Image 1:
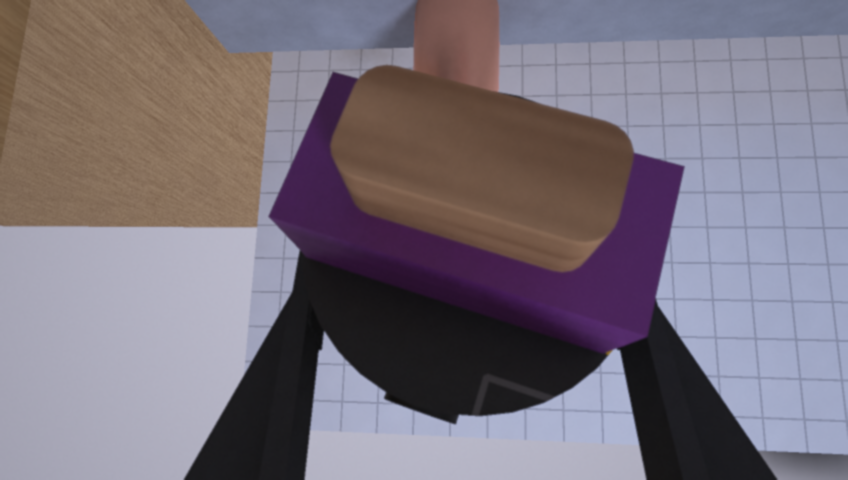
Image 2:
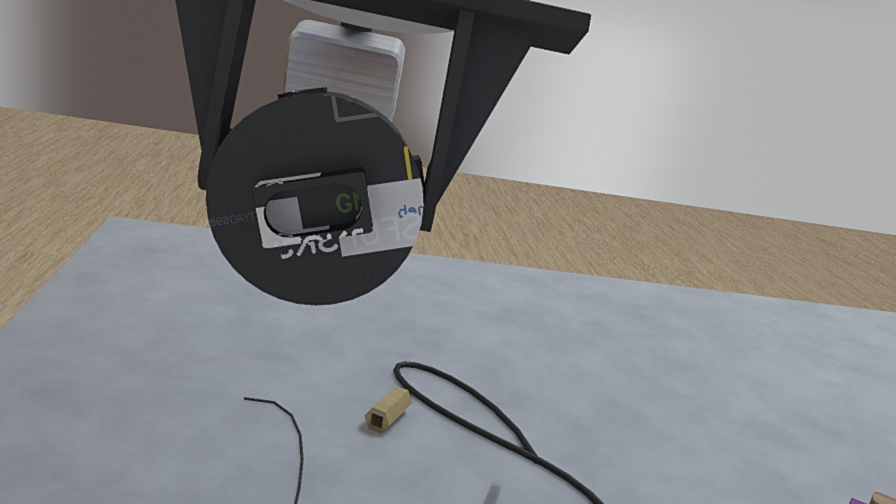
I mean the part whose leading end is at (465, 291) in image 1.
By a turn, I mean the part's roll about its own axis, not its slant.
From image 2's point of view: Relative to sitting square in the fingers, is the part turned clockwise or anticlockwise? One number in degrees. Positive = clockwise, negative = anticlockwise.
-19
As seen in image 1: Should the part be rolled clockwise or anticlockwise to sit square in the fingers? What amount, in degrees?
Anticlockwise, 19°
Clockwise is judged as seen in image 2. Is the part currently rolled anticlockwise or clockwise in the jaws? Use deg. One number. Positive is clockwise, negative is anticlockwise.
-19
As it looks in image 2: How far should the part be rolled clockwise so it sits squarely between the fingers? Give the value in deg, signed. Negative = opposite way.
19
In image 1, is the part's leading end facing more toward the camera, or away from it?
Away
